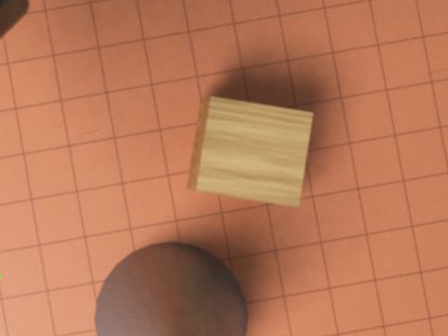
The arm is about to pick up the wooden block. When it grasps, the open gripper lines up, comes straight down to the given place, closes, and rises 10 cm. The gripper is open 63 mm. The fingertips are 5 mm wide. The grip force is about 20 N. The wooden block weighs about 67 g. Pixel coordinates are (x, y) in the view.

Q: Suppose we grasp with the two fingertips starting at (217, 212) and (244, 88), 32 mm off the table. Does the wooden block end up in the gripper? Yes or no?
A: Yes
